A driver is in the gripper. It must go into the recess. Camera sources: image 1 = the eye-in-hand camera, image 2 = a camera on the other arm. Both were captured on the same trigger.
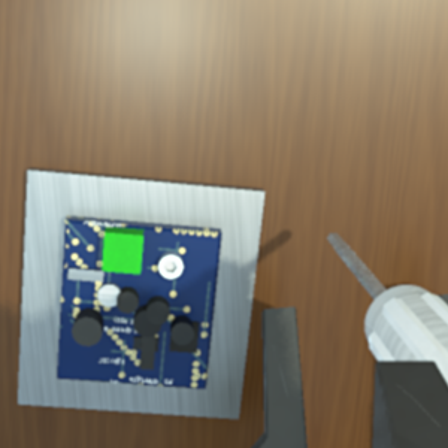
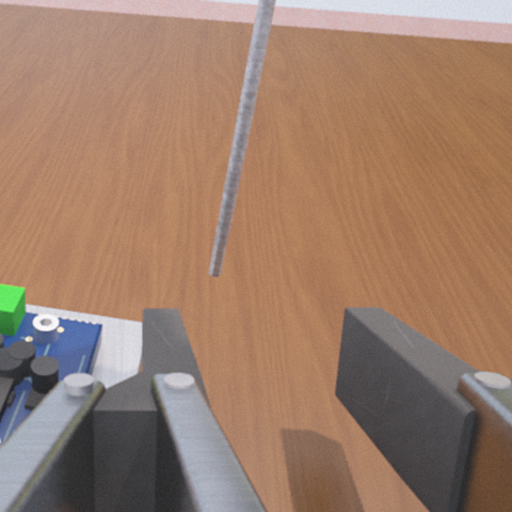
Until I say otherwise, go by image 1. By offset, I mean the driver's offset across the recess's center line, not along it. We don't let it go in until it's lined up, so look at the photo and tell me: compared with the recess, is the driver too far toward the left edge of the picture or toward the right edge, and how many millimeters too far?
Toward the right edge, 40 mm
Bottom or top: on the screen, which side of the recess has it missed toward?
top
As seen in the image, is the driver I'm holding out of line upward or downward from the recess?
upward
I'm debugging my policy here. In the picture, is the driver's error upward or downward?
Upward
